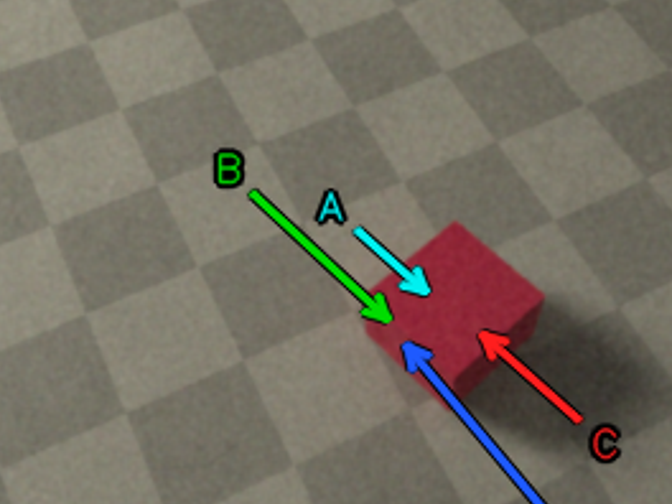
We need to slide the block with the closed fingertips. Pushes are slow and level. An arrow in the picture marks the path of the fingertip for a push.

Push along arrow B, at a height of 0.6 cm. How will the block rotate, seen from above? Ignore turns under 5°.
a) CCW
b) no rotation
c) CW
a
